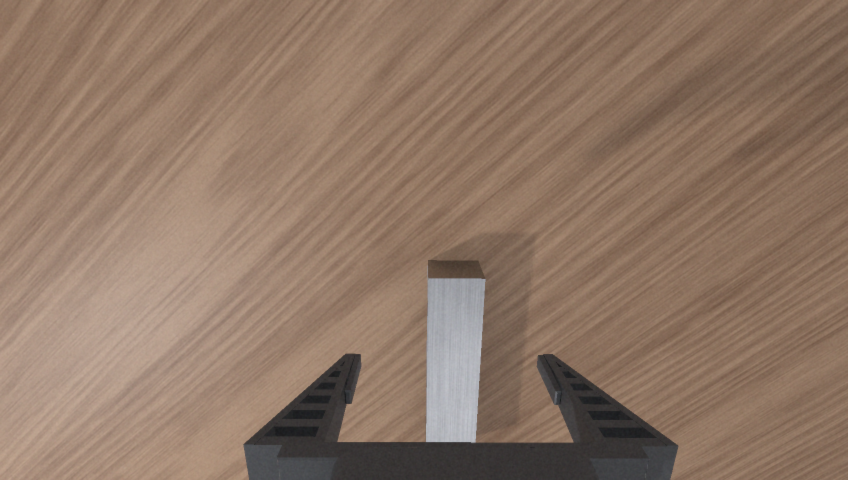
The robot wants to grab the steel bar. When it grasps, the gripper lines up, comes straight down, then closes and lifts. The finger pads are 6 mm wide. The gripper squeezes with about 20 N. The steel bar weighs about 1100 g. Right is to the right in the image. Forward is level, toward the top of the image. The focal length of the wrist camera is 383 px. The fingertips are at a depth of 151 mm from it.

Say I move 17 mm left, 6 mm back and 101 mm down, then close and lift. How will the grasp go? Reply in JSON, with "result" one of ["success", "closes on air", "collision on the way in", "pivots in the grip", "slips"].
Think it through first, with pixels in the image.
Open fingertips: (360, 276) and (466, 276)
Their height above the table: 3 mm
Way in: a finger hits the steel bar at (474, 290).
Answer: {"result": "collision on the way in"}

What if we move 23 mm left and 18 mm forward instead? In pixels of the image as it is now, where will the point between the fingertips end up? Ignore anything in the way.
(389, 318)

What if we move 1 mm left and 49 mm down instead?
(441, 304)

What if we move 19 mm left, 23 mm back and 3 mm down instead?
(401, 404)

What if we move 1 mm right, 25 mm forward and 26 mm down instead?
(449, 276)

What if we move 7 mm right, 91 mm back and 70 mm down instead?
(450, 418)

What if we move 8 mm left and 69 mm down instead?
(427, 287)

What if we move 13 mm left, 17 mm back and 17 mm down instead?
(416, 369)

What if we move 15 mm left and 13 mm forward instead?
(410, 330)
